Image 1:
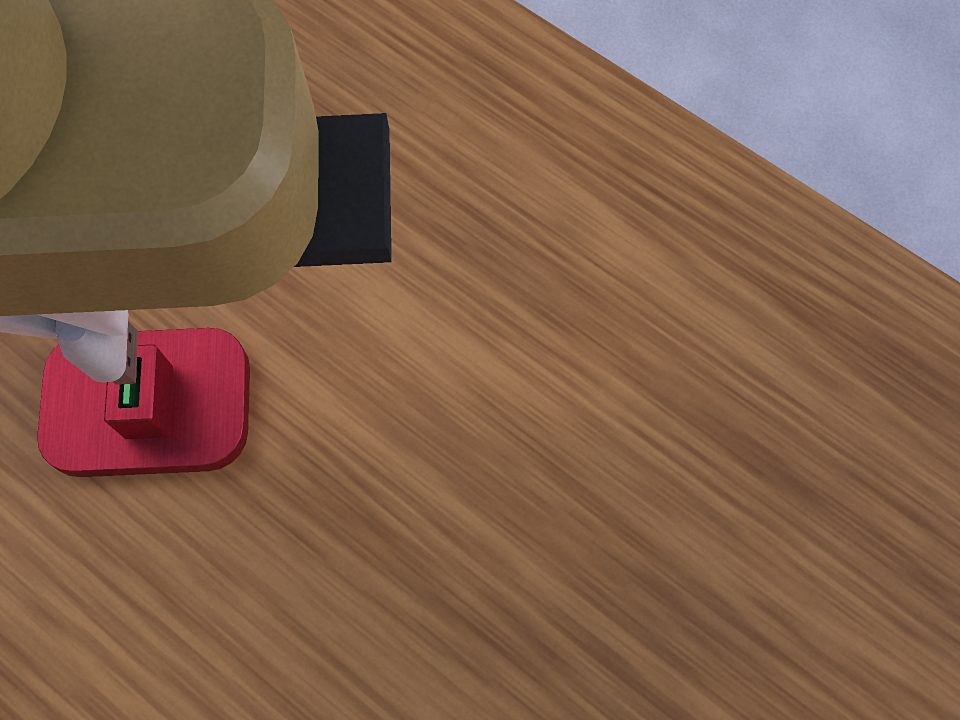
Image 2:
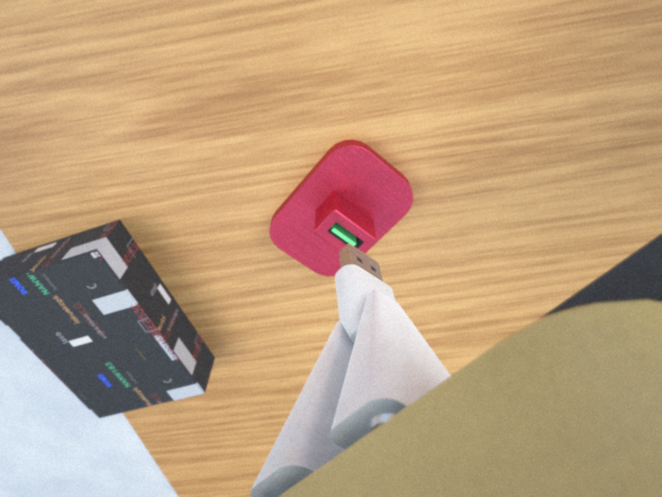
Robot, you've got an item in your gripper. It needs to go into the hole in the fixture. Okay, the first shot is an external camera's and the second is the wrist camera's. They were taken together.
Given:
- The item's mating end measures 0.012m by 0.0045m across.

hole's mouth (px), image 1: (130, 382)
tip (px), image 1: (127, 357)
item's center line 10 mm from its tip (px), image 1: (112, 344)
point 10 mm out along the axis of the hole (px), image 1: (115, 367)
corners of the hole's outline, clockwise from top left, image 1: (121, 357), (142, 356), (138, 407), (117, 408)
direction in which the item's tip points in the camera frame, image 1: [0.01, 0.27, 0.96]
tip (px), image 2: (358, 257)
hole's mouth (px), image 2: (345, 236)
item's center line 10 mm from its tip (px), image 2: (363, 279)
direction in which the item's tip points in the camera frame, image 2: [-0.06, -0.58, 0.81]
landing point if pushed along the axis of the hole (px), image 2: (356, 227)
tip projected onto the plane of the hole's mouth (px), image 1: (150, 382)
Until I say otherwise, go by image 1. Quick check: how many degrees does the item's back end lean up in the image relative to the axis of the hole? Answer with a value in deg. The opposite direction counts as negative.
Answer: -4
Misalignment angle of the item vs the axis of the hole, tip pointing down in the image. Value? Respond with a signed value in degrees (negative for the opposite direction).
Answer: -4
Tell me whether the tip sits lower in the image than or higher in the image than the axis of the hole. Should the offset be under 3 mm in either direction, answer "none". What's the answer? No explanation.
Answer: none
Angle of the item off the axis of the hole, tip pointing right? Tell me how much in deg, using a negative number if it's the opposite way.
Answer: -1
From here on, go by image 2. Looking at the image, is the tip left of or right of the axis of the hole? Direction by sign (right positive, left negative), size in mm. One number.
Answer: 3.6
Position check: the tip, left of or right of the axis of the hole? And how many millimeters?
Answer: 3.6 mm right
